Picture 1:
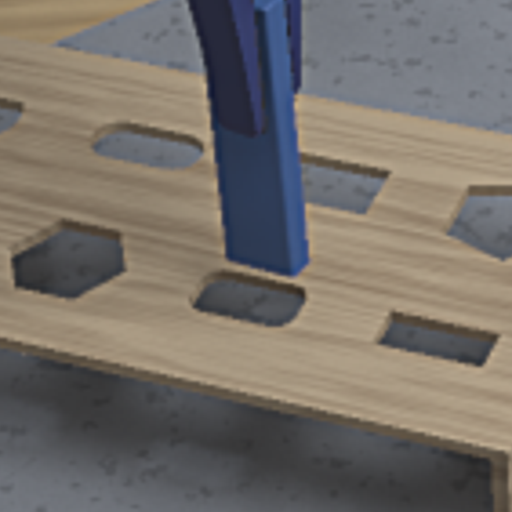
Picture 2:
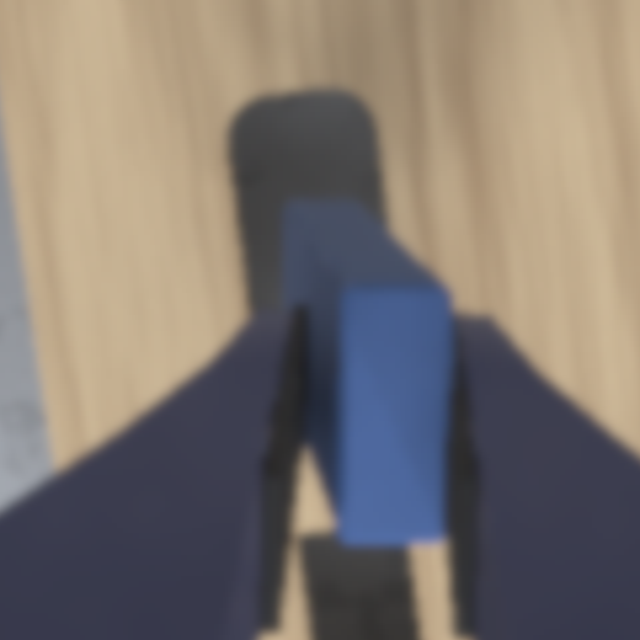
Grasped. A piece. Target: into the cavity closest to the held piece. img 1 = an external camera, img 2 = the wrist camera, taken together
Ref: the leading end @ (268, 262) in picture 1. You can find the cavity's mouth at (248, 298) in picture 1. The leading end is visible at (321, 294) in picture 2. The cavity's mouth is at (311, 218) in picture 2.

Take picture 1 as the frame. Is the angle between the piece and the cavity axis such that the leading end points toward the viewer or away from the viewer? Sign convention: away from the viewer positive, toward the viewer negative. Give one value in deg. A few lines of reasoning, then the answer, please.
If it were straight, the piece would be seen about 50° from end-on
It's seen about 57° from end-on
Its tail end leans 57 - 50 = 7° away from the viewer, so its leading end points toward the viewer
So: -7

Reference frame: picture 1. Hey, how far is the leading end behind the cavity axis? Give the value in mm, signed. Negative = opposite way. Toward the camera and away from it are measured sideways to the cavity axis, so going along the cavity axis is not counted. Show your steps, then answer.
Leading end at (268, 262), cavity at (248, 298)
Gap along the axis ≈ 8.9 mm
Pushed straight in, it lands at (272, 301)
Its miss has a component of 6.0 px toward the viewer
Scale that way ≈ 3.68 px/mm
Offset = 6.0 / 3.68 = 1.6 mm
So: -1.6

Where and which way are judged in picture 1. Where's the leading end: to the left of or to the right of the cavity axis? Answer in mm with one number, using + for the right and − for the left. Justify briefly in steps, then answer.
Leading end at (268, 262), cavity at (248, 298)
Gap along the axis ≈ 8.9 mm
Pushed straight in, it lands at (272, 301)
Its miss has a component of 23.4 px to the right
Scale that way ≈ 5.69 px/mm
Offset = 23.4 / 5.69 = 4.1 mm
So: +4.1

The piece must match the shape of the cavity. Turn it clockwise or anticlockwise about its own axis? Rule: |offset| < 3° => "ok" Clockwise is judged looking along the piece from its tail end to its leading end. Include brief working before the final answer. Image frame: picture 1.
Across its leading end, its midline runs from (233, 253) to (303, 271)
Matched to the cavity, that would run from (230, 256) to (305, 268)
So it's rolled about 8° clockwise
So: anticlockwise

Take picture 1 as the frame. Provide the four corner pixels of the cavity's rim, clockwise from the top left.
(209, 266), (314, 288), (287, 330), (182, 307)

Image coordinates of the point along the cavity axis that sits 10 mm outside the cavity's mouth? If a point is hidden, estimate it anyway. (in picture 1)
(243, 254)

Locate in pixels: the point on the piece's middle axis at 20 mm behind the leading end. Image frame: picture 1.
(257, 164)

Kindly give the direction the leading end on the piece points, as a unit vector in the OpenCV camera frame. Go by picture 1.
[0.09, 0.82, 0.56]

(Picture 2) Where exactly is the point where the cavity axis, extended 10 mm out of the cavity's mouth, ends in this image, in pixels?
(307, 240)

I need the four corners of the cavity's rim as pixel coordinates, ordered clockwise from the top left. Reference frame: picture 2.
(219, 100), (371, 81), (402, 335), (253, 353)

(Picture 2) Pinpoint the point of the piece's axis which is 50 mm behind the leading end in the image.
(389, 405)

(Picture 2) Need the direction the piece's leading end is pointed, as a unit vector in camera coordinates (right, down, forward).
[-0.05, -0.13, 0.99]

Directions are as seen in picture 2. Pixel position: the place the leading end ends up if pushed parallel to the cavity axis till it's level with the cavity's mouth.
(324, 273)

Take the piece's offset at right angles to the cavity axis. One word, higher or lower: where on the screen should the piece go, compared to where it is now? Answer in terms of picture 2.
higher

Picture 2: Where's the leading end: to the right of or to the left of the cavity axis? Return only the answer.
right

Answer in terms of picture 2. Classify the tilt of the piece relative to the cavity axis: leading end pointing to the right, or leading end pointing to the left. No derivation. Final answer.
left

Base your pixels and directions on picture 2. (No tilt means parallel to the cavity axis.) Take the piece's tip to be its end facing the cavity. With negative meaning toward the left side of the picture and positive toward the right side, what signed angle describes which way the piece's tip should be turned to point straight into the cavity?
+6°
